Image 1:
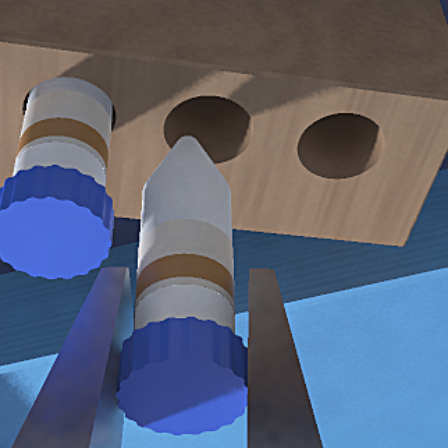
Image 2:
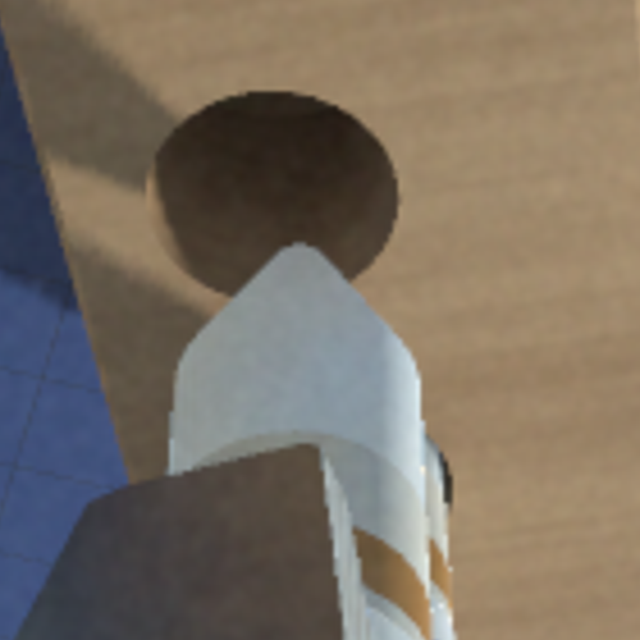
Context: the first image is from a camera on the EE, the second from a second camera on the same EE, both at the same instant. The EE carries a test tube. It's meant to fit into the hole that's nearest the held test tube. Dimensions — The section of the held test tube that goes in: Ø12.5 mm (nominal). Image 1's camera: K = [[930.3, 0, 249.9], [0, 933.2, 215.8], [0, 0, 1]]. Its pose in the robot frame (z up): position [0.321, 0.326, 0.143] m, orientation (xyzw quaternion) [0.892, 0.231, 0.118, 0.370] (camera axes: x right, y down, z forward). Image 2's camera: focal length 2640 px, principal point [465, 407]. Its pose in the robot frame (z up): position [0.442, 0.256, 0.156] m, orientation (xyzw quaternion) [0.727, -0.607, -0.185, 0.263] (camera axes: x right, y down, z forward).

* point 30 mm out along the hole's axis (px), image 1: [210, 281]
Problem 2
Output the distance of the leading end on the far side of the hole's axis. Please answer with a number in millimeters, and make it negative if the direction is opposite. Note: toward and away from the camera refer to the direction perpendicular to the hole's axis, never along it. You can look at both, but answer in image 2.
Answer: 2.8
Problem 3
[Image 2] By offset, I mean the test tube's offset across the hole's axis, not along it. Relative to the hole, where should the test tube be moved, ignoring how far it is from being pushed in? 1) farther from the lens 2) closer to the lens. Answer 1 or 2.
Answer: 2
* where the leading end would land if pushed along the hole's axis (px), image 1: [187, 133]
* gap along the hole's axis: 2.4 mm
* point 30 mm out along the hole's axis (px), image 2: [268, 560]
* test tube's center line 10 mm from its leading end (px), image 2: [297, 380]
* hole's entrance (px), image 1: [208, 131]
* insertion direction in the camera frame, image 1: [-0.04, -0.71, 0.70]
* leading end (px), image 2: [299, 269]
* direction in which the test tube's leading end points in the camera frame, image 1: [-0.04, -0.71, 0.71]
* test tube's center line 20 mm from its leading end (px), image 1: [186, 240]
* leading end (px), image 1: [187, 143]
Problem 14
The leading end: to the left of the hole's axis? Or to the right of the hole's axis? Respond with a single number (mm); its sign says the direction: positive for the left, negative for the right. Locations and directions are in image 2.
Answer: -1.5
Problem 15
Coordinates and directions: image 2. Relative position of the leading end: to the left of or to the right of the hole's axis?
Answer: right
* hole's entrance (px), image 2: [273, 200]
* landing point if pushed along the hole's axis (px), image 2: [299, 243]
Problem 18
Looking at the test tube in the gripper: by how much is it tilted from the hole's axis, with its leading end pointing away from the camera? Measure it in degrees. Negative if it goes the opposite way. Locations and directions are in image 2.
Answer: 0
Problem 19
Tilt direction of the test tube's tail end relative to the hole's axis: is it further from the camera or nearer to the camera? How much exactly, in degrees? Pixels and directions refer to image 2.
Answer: 0 degrees
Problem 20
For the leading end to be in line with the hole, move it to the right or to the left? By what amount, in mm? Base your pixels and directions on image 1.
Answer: 3.2 mm right
